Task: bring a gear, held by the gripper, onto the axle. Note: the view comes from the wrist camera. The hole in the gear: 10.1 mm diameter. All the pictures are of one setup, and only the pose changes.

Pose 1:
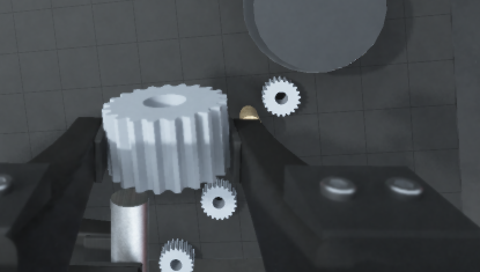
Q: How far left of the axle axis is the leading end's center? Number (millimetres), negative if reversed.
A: -9.9

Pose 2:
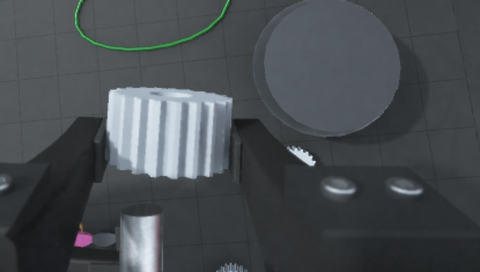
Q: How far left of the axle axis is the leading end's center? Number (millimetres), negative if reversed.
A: -5.5
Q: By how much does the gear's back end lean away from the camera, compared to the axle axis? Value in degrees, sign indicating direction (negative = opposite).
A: -3
